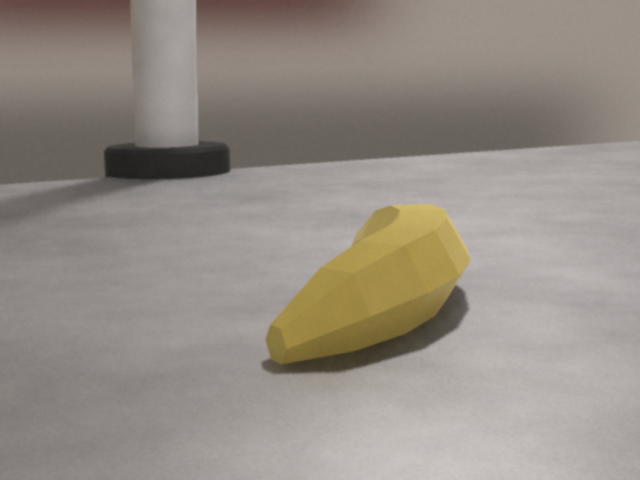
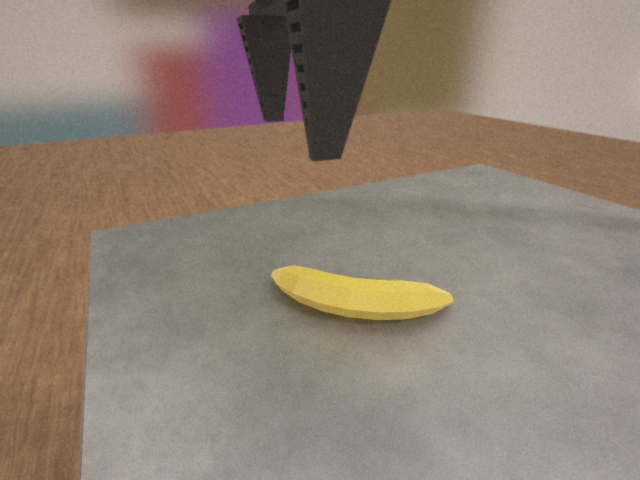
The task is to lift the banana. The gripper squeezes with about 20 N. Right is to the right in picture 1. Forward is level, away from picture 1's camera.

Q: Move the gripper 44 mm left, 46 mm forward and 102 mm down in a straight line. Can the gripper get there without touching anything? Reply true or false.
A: true
